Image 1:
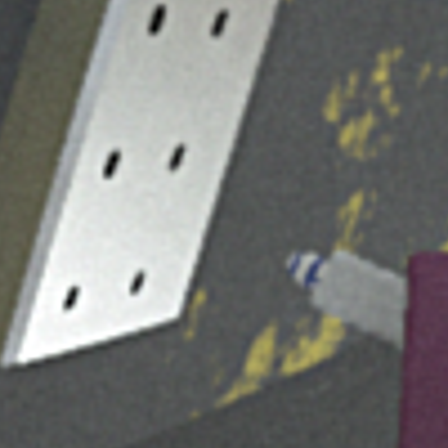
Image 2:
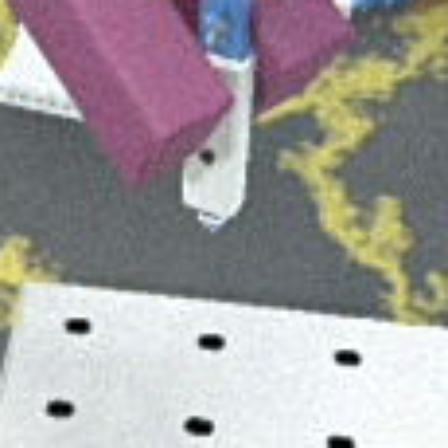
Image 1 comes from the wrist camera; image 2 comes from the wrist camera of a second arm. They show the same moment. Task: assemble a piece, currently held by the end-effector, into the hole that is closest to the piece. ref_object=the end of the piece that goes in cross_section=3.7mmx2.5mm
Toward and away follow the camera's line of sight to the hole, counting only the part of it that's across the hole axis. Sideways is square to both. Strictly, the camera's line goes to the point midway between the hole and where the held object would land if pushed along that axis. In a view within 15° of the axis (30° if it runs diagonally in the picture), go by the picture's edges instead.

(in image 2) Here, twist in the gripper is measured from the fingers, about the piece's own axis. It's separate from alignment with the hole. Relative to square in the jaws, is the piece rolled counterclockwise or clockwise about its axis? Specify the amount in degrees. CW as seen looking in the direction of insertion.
Can't tell exactly from this view: somewhere between 1° clockwise and 42° counterclockwise. I'd look again from closer, or from another side.
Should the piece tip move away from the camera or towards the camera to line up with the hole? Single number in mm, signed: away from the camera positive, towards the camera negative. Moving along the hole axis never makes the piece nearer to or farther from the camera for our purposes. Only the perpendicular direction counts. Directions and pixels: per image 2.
0
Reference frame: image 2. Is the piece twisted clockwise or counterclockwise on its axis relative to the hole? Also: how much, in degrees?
Hard to tell from this view: somewhere between 44° clockwise and 0°. I'd look again from closer, or from another side.
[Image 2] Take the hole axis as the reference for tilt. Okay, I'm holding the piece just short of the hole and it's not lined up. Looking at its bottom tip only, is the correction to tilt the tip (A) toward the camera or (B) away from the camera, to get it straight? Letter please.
B
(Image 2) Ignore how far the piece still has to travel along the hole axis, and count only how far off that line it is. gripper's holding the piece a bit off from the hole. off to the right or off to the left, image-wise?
to the left
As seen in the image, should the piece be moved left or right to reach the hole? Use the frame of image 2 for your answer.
Right
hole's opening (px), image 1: [111, 164]
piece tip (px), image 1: [291, 261]
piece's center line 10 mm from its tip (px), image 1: [370, 298]
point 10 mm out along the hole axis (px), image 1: [178, 199]
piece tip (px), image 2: [211, 225]
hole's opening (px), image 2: [211, 342]
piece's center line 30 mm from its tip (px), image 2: [222, 37]
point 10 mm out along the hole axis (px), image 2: [214, 298]
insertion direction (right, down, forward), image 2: [0.03, 0.58, 0.82]
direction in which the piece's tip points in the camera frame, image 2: [0.03, 0.61, 0.79]
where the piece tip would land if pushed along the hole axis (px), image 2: [204, 343]
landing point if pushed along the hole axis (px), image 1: [111, 171]
